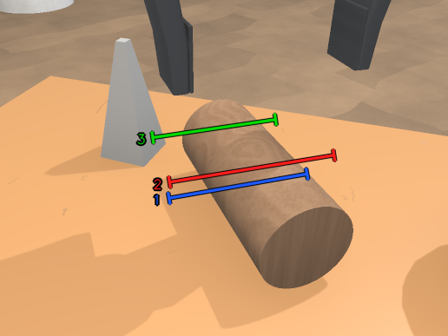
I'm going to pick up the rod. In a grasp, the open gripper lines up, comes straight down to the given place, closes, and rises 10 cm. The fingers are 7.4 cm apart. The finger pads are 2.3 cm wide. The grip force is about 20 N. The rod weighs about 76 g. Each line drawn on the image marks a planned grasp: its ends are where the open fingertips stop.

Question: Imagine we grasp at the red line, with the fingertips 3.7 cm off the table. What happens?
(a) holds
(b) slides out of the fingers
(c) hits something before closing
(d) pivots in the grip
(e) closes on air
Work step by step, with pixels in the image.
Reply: Open fingertips: (169, 182) and (333, 155)
Way in: clear.
The fingers overlap it by 0.4 cm from their tips.
They meet a corner or a slope.
That's too steep for friction to hold.
Answer: b
